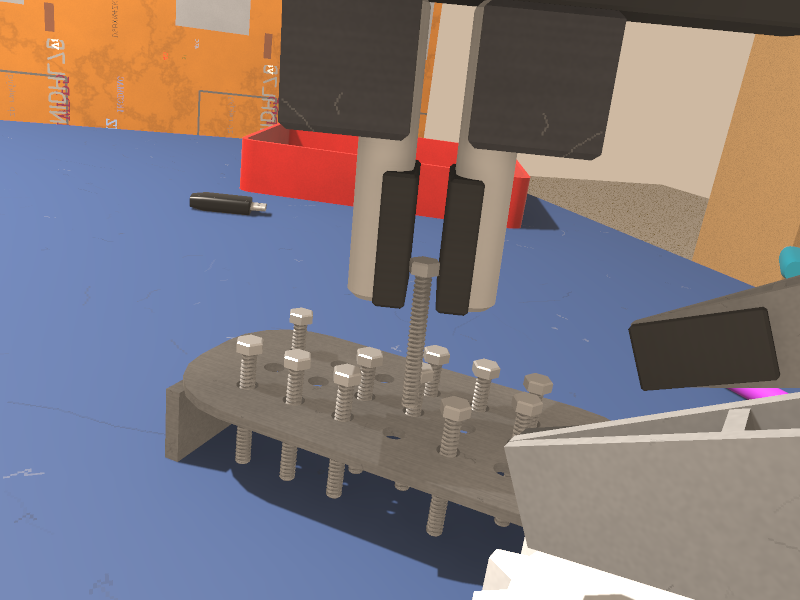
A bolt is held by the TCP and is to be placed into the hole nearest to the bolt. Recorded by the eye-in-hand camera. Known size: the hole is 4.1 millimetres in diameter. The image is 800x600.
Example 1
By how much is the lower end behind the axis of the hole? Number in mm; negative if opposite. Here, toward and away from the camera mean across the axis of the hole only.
0.2

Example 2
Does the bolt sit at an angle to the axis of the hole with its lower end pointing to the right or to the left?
Right

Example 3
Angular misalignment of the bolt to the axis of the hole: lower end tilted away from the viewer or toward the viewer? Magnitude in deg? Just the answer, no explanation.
0°
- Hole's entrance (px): [394, 433]
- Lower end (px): [409, 404]
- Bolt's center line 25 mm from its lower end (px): [424, 265]
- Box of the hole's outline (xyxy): [382, 426, 405, 439]
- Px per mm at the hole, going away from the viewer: 2.9
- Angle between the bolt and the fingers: 0°
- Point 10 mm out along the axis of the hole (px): [401, 381]
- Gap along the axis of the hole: 5.8 mm
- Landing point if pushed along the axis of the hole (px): [405, 433]
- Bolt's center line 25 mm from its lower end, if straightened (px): [430, 266]
